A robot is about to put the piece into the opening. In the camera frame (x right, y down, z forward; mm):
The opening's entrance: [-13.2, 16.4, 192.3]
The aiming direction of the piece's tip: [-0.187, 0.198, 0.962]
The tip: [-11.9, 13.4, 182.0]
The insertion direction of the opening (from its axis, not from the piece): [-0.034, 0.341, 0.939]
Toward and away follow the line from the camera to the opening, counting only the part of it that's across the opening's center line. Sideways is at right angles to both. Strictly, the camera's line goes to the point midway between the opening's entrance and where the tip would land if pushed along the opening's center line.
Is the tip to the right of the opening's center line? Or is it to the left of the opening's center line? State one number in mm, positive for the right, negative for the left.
0.8
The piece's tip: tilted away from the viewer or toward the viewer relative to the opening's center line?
away
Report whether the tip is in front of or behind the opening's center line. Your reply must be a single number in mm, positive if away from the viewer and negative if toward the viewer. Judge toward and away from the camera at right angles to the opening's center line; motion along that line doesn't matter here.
-0.8
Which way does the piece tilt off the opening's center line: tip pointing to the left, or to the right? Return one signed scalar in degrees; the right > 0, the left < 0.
-7.7
